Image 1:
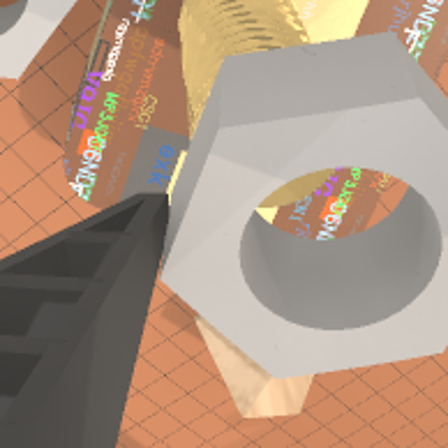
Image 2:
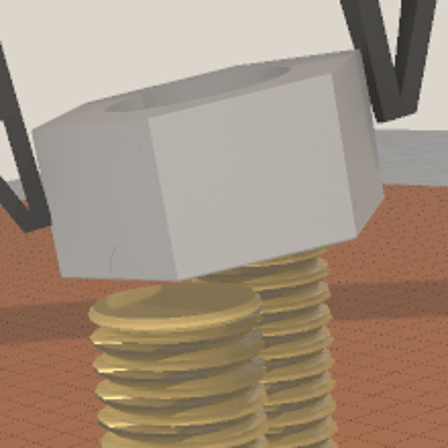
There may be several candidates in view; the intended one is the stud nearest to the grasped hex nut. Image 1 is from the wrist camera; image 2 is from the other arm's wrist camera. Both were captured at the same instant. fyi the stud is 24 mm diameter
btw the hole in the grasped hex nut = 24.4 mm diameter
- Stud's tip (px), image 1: (270, 144)
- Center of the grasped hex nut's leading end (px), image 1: (327, 168)
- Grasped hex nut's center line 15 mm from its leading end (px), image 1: (337, 229)
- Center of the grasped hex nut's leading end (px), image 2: (222, 239)
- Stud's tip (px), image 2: (173, 299)
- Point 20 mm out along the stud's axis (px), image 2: (162, 153)
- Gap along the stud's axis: 8 mm
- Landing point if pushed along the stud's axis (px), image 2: (226, 294)
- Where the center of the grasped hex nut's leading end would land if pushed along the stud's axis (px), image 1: (317, 142)

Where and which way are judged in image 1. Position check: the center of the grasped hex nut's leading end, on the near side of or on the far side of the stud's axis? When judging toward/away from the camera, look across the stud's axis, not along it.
Far side

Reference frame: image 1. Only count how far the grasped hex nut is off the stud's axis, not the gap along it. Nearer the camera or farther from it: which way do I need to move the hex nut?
Nearer the camera.

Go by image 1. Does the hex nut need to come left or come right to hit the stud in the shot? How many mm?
Left, 7 mm

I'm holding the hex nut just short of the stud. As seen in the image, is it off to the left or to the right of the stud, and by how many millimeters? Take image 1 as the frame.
To the right, 7 mm

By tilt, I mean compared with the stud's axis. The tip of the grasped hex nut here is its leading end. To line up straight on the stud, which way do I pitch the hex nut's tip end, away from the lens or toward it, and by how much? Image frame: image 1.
Toward the lens, 1.6°

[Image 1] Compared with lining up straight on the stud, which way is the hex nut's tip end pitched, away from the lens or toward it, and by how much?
Away from the lens, 1.6°

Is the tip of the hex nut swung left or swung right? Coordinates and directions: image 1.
It's swung right.

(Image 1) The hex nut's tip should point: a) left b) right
a
